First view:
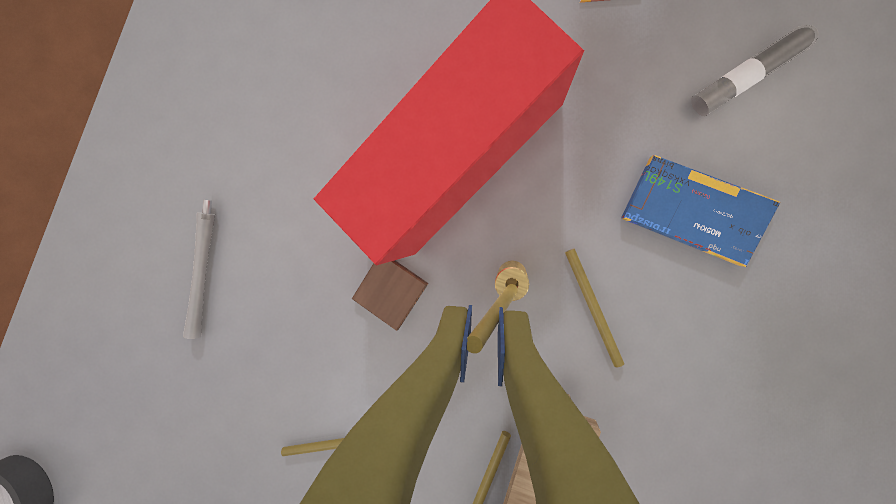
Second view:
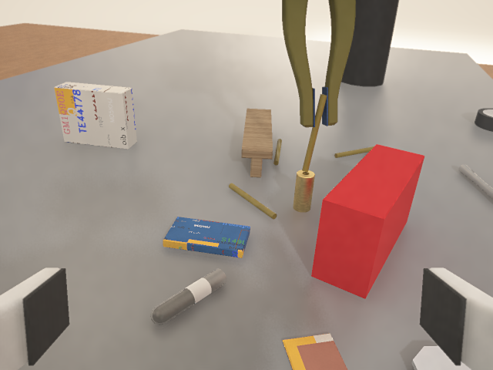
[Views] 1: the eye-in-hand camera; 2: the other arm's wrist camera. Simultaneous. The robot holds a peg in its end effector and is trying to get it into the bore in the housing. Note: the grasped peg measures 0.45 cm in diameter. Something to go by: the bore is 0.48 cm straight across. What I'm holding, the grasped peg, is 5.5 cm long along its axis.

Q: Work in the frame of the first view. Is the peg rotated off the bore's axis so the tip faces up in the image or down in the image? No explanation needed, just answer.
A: up
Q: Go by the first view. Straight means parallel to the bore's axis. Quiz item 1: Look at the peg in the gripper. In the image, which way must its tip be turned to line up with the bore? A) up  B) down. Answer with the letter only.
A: B
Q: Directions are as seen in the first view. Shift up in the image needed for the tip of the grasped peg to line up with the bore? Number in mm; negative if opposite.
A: +2.0
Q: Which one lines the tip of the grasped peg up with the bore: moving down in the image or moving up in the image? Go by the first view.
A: up
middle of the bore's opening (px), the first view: (511, 284)
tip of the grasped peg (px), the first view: (511, 289)
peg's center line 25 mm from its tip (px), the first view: (498, 309)
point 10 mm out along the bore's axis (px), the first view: (511, 288)
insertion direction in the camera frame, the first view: [0.17, -0.07, 0.98]
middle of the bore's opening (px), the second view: (305, 173)
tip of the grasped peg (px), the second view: (305, 170)
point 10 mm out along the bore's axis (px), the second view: (307, 160)
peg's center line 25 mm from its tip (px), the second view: (313, 137)
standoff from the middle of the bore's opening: 1.2 mm
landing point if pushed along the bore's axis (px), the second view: (304, 172)
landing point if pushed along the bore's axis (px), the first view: (511, 289)
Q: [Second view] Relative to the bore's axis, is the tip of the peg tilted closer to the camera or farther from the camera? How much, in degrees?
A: 9° closer
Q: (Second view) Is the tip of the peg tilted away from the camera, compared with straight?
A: No
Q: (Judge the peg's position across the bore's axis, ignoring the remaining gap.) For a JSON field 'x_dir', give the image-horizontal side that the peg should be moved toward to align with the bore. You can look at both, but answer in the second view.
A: right
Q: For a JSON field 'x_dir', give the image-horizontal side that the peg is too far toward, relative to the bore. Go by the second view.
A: left
